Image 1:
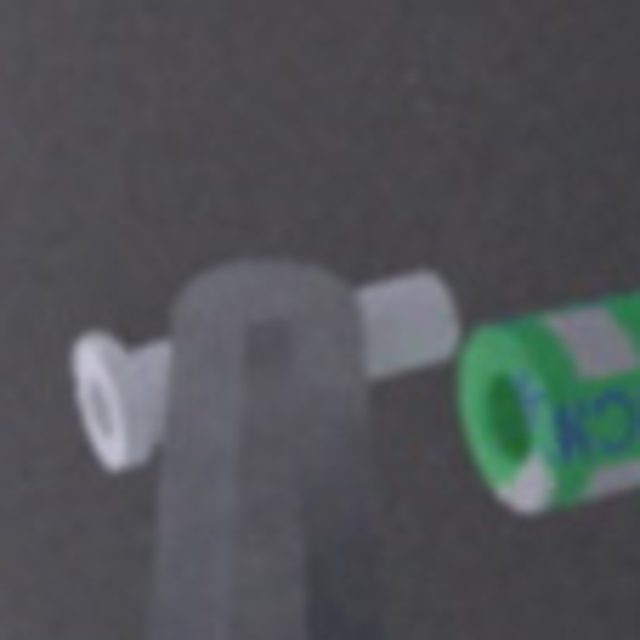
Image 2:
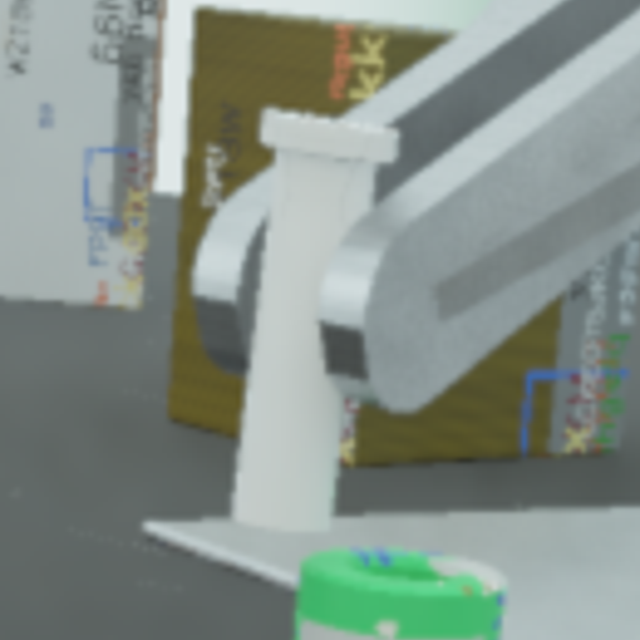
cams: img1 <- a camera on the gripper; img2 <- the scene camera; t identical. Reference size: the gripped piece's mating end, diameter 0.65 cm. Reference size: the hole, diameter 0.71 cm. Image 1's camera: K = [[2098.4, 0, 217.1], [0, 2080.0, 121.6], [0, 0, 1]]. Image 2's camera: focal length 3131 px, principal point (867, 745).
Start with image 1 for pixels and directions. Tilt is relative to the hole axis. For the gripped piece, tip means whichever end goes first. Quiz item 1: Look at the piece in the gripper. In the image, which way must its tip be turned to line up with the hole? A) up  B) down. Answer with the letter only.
B
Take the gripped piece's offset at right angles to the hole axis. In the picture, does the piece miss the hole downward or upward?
It misses upward in the picture.
